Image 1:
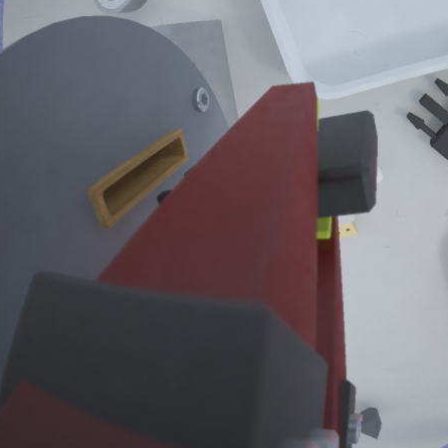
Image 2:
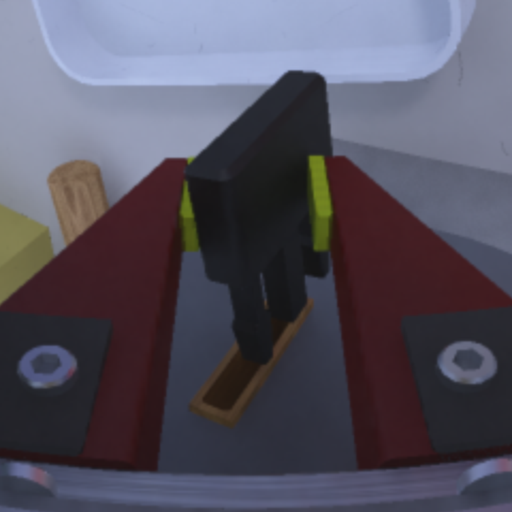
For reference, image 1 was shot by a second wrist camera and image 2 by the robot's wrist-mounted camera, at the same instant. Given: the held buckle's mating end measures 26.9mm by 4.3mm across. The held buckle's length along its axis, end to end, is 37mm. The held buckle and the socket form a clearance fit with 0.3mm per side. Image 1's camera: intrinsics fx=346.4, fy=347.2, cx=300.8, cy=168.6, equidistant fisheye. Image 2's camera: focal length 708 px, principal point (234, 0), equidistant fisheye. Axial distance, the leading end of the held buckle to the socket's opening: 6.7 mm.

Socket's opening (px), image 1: (149, 171)
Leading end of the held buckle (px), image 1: (191, 178)
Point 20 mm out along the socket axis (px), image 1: (239, 167)
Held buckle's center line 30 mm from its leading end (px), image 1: (336, 155)
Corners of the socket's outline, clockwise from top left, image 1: (101, 192), (180, 135), (185, 156), (111, 218)
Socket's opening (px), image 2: (255, 349)
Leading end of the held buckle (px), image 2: (288, 311)
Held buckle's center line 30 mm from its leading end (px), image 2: (266, 155)
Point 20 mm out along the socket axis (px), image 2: (252, 261)
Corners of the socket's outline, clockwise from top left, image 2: (278, 293), (303, 301), (228, 412), (200, 401)
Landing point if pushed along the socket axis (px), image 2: (288, 338)
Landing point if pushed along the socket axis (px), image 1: (166, 179)
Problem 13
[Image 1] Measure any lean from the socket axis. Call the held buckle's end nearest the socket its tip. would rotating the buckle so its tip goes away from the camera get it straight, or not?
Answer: no
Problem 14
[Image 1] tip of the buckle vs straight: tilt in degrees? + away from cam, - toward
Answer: +3°
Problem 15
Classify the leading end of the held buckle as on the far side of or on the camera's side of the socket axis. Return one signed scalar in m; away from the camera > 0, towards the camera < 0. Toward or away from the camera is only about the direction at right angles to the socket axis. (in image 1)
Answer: 0.006
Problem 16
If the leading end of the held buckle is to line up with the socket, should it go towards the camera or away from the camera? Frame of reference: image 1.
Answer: Towards
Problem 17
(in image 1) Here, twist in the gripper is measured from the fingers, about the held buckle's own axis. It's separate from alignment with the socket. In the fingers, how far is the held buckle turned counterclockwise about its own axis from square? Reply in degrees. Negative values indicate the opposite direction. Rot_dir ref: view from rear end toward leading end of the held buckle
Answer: -28
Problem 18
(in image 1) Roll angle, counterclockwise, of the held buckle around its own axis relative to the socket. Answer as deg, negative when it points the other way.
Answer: -1
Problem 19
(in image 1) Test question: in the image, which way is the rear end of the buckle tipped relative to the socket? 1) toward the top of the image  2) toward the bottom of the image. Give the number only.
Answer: 1
